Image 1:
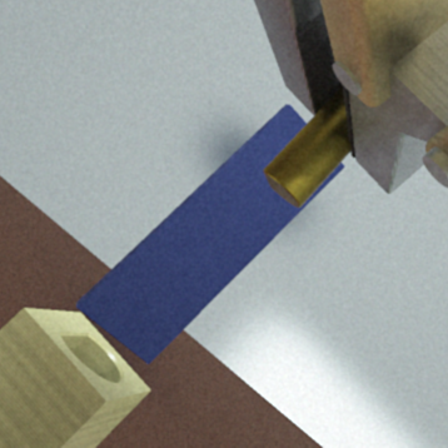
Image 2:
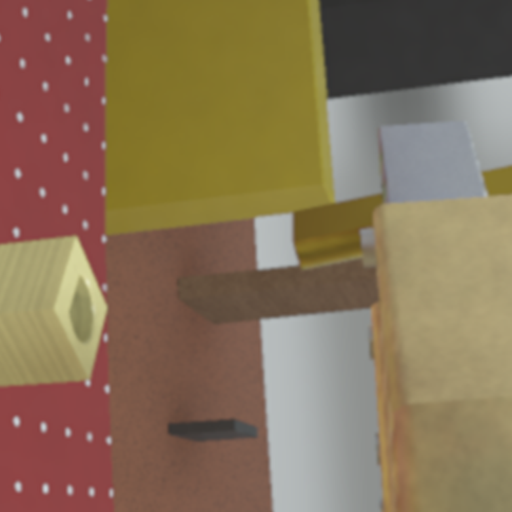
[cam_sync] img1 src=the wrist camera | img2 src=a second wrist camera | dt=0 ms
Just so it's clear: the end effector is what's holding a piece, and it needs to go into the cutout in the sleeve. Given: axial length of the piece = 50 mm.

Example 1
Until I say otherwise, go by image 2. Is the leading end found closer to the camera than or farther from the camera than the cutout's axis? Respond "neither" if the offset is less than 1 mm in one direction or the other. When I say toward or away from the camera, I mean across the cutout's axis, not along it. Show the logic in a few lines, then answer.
Image 2: leading end at (296, 240), cutout at (82, 307)
Image 1: leading end at (278, 188), cutout at (92, 352)
Let g be the gap along the axis, d the offset away from image 2's camera, and s the offset downward in image 2
s ≈ -7.4 mm
In image 2 it looks 35.7 mm out along the axis: 0.93 g + 0.36 d + 0.01 s = 35.7
In image 1 it looks 2.2 mm across the axis (down is positive): 0.85 d + 0.52 s = 2.2
Solving: g = 35.7 mm, d = 7.1 mm
Final answer: farther
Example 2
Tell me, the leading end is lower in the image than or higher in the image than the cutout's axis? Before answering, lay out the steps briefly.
Leading end at (296, 240), cutout at (82, 307)
Gap along the axis ≈ 35.6 mm
Pushed straight in, it lands at (92, 262)
Its miss has a component of 44.1 px up in the image
Scale that way ≈ 5.93 px/mm
Offset = 44.1 / 5.93 = 7.4 mm
Final answer: higher
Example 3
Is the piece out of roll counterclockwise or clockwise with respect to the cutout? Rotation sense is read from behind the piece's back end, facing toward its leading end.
clockwise
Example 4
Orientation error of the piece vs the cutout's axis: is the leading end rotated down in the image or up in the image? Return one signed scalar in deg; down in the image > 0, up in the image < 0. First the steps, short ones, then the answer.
Leading end at (296, 240)
10 mm back along its center line: (355, 227)
If it were straight, that would be at (356, 233)
The difference has a component of 5.7 px up in the image
At about 6.12 px/mm, that's 5.7 / 6.12 = 0.9 mm
Its back end leans asin(0.9 / 10) = 5° that way, so its leading end points down in the image
Final answer: 5
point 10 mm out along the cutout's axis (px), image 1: (145, 299)
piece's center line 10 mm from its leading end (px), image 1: (316, 147)
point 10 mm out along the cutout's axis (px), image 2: (139, 302)
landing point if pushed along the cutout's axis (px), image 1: (117, 347)
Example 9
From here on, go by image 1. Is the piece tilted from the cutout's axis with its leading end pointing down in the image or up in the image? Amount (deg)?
3° down
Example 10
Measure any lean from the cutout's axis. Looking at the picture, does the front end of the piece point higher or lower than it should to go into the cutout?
lower
